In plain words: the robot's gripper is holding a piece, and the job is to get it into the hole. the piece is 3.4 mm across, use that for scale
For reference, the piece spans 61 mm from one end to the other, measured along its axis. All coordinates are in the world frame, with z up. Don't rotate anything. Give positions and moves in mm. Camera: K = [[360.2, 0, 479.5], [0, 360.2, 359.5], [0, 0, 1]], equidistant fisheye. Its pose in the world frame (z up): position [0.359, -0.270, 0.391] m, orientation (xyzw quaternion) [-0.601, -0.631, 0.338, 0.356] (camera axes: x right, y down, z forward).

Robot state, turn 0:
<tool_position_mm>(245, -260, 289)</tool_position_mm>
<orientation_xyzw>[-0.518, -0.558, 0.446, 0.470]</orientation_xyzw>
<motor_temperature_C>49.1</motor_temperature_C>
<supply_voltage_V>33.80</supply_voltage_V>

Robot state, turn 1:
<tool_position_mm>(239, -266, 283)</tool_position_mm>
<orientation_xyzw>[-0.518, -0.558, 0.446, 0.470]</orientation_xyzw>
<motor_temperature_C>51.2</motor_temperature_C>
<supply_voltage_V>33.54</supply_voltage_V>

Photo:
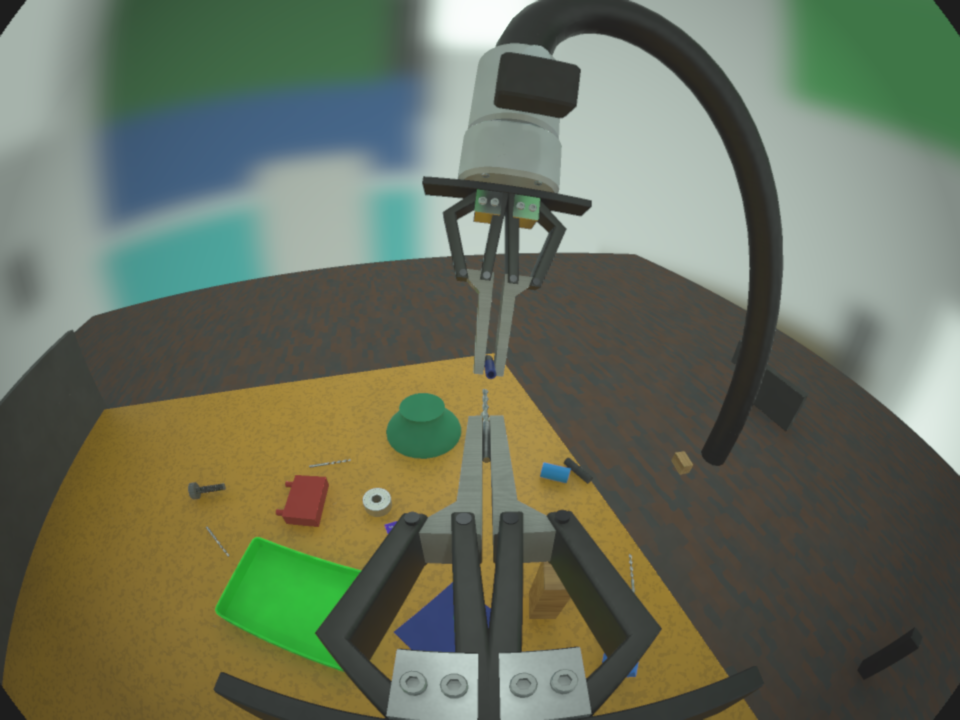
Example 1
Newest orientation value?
[-0.518, -0.558, 0.446, 0.470]
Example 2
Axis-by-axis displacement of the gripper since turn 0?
(-6, -6, -6)
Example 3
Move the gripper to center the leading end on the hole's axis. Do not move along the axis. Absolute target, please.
(239, -260, 278)
